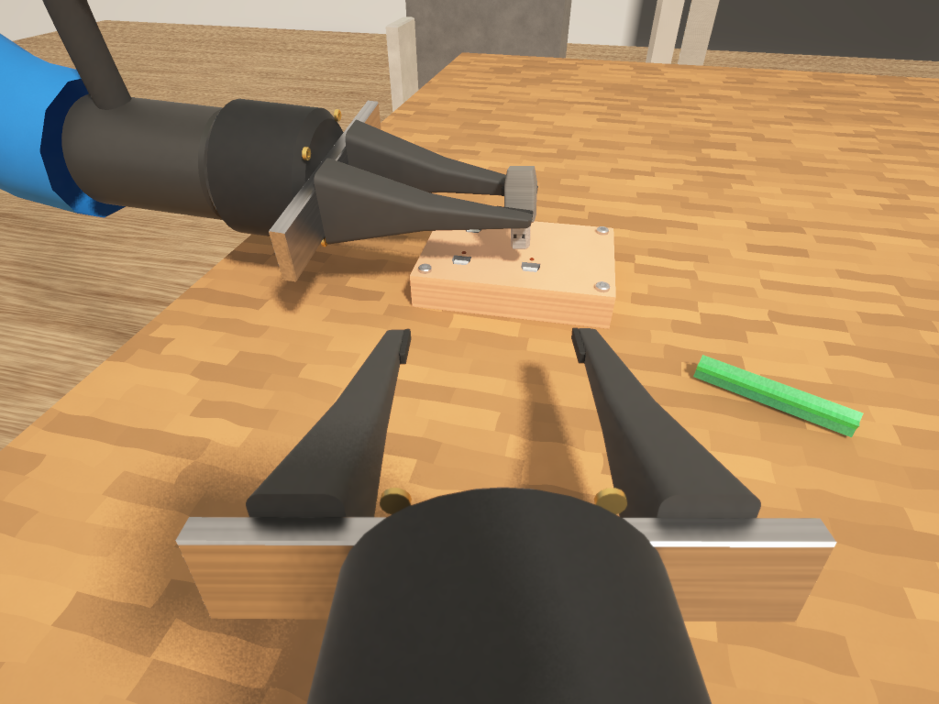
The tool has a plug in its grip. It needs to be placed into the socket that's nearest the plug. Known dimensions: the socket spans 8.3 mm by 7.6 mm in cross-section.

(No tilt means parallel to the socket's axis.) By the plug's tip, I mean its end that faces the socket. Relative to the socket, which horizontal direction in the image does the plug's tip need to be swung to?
Left
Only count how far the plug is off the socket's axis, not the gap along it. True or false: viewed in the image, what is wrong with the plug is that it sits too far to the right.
False
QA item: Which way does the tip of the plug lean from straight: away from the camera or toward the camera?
The tip leans 11° toward the camera.
